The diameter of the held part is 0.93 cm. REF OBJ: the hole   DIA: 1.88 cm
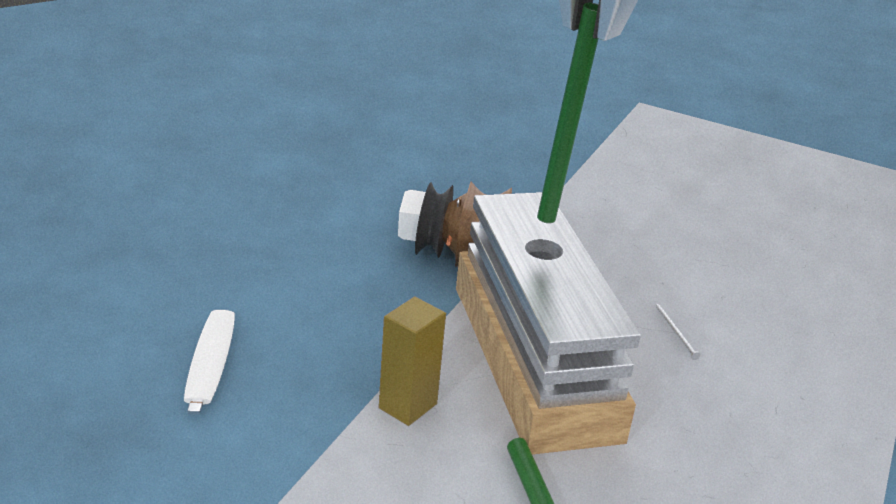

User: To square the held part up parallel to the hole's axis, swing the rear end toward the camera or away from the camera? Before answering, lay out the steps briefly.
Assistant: If it were straight, the held part would be seen about 60° from end-on
It's seen about 58° from end-on
Its rear end leans 60 - 58 = 2° toward the camera, so its tip points away from the camera
Answer: Away
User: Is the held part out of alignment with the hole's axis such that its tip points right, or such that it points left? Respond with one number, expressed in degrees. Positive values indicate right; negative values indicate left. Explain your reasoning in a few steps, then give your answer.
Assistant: Tip at [546, 218]
50 mm back along its center line: [567, 126]
If it were straight, that would be at [561, 123]
The difference has a component of 6.8 px right
At about 2.23 px/mm, that's 6.8 / 2.23 = 3.0 mm
Its rear end leans asin(3.0 / 50) = 3° that way, so its tip points left
Answer: -3
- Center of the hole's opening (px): [544, 249]
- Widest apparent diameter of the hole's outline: 39 px
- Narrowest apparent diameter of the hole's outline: 20 px
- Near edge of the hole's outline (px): [542, 259]
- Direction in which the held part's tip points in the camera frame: [-0.14, 0.81, 0.57]
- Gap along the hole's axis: 16.4 mm
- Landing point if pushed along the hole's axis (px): [541, 246]
